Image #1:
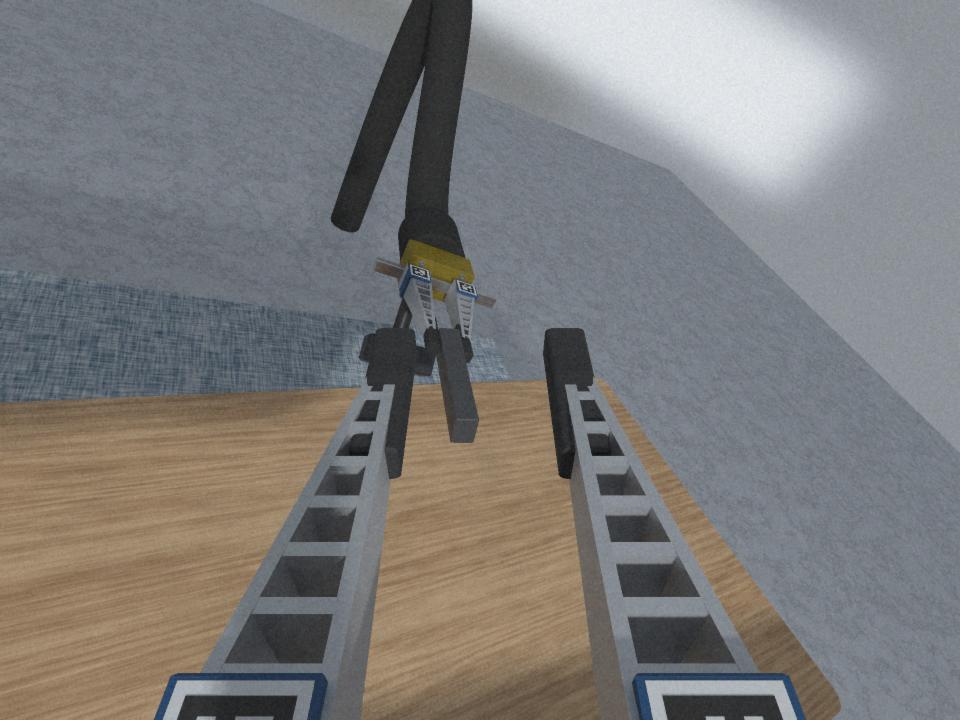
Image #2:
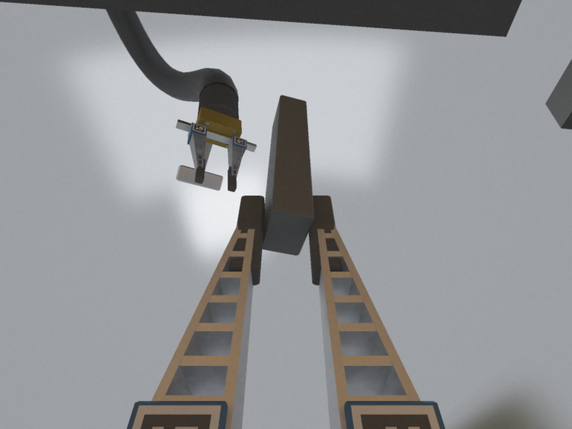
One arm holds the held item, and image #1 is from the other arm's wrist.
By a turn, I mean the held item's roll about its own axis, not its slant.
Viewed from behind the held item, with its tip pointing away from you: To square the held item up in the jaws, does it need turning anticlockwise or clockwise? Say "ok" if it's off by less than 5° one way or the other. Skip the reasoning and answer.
anticlockwise
